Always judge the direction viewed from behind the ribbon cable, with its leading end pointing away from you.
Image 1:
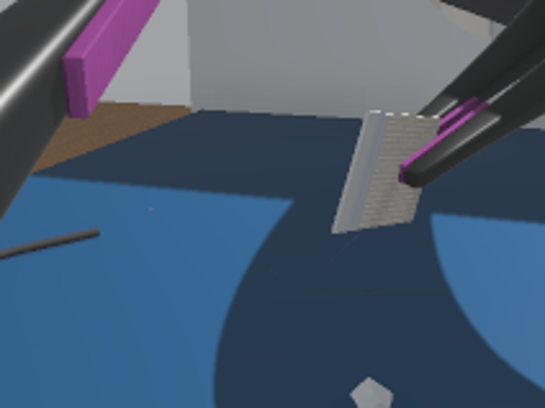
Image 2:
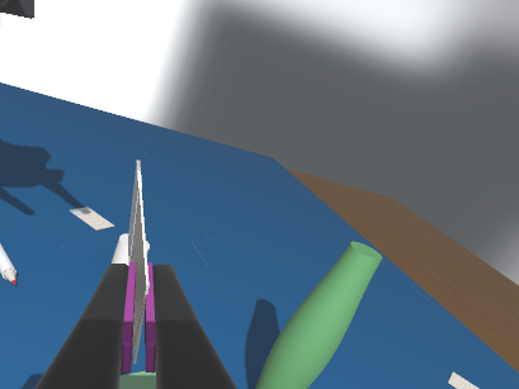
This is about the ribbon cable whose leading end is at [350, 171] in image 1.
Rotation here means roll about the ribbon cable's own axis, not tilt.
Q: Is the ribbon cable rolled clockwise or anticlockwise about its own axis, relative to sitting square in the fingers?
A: Clockwise
